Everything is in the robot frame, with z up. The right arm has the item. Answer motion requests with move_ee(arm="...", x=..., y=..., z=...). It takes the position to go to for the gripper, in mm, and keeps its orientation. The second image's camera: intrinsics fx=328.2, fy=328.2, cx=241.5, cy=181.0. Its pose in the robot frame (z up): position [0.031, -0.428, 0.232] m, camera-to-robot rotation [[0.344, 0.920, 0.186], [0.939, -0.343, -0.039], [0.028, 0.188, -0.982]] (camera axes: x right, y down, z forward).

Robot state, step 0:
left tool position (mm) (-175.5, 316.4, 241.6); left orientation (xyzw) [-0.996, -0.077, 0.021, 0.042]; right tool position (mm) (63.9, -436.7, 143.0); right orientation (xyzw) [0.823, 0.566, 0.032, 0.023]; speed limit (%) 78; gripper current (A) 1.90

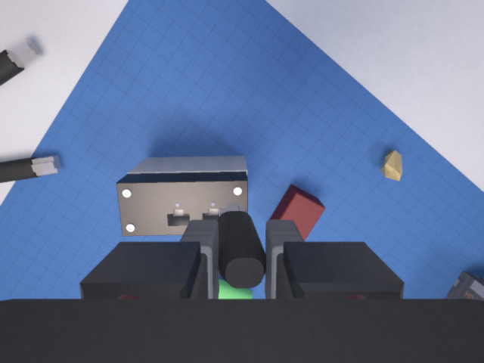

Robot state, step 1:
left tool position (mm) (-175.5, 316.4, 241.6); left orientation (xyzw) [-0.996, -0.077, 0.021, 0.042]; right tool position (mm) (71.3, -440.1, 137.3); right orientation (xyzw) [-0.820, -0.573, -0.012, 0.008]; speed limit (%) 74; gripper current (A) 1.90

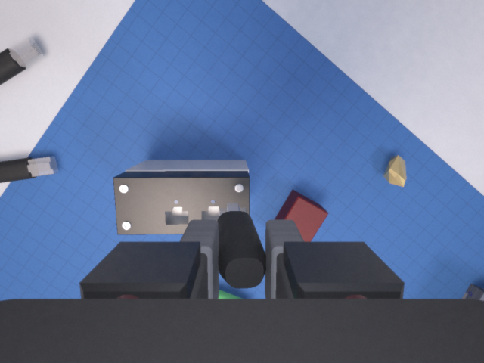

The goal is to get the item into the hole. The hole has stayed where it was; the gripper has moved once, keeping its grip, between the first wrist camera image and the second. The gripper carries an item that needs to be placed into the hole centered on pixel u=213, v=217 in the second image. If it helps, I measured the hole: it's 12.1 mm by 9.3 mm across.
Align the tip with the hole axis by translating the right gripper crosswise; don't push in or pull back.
move_ee(arm="right", x=75.6, y=-452.3, z=137.3)
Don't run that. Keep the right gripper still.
move_ee(arm="right", x=71.3, y=-440.1, z=137.3)
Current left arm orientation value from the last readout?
[-0.996, -0.077, 0.021, 0.042]
